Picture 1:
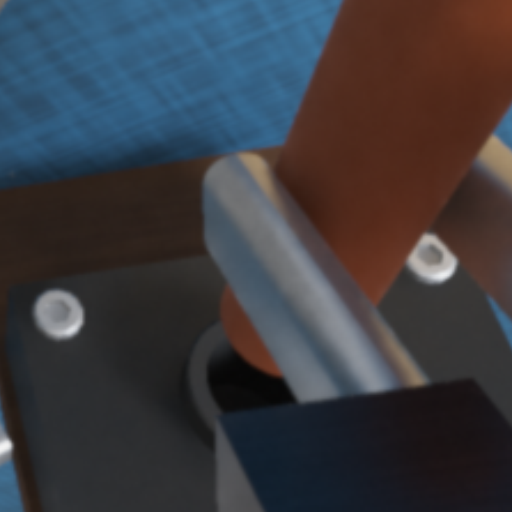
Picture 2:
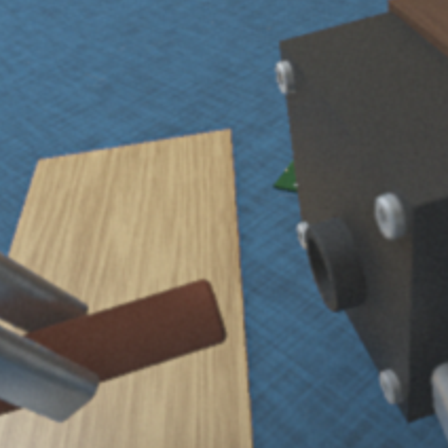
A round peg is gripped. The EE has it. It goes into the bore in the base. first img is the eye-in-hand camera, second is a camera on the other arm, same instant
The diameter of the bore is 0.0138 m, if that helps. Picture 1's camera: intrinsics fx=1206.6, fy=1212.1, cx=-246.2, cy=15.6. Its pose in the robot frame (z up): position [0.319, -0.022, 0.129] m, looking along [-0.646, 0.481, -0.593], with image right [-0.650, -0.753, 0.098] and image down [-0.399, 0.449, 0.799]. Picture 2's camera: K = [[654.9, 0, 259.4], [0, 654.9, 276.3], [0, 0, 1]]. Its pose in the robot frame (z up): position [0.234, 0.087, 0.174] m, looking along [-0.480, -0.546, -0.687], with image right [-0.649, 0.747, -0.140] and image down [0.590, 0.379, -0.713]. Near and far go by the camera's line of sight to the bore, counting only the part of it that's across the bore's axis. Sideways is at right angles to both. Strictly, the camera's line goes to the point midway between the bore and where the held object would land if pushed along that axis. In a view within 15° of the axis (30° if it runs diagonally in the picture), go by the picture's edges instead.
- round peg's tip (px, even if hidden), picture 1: (282, 322)
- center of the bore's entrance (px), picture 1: (264, 381)
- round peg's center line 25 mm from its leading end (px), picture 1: (335, 222)
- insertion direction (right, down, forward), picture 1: [0.15, 0.58, 0.80]
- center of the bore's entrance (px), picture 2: (319, 270)
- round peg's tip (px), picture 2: (218, 309)
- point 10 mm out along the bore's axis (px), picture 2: (273, 284)
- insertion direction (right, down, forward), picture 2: [0.95, -0.30, 0.11]
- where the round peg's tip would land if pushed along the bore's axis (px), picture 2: (323, 275)
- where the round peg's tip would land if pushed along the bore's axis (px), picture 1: (246, 387)

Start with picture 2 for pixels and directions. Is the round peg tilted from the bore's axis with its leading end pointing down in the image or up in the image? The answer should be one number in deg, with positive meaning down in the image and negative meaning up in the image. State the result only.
0

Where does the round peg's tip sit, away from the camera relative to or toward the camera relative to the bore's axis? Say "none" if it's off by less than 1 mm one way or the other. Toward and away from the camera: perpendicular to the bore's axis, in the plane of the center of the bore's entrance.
toward

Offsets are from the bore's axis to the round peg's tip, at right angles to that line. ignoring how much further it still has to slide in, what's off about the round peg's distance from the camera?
it's too close

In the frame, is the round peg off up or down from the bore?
down

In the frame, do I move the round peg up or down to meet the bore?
up

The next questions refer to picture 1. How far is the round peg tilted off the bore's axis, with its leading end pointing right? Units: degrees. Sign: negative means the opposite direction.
0
